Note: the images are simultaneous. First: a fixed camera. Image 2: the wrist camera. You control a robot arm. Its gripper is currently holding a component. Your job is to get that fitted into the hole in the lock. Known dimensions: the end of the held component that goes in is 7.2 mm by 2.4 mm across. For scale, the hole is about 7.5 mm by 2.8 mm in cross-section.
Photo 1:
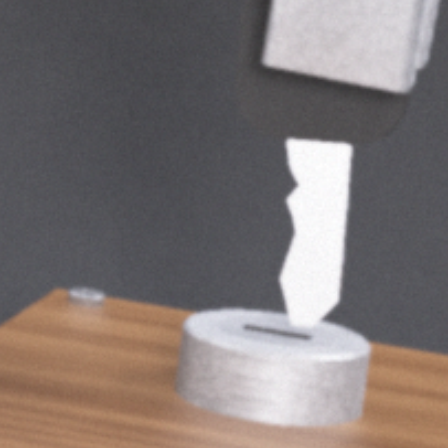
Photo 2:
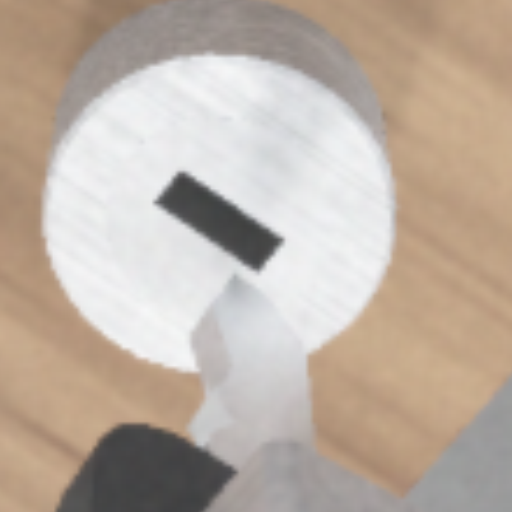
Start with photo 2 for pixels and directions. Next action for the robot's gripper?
Swing the component's tail end 7° farther from the camera, pivoting on its tip. Roll it 3° clockwise, as seen from its tail end. Shift the component 1.0 mm left and 3.8 mm closer to the camera. Then push it straight in.
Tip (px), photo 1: [303, 324]
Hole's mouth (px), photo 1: [277, 332]
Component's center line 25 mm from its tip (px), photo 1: [322, 92]
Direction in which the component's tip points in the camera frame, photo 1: [-0.08, 0.99, 0.06]
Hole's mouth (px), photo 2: [219, 221]
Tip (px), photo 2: [238, 300]
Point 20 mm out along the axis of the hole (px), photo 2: [221, 469]
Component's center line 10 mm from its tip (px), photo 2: [241, 399]
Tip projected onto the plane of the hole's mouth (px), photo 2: [237, 279]
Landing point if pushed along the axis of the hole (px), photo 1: [300, 341]
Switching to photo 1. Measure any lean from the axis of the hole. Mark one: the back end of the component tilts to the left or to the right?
left
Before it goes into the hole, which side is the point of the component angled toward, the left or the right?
It's angled toward the right.
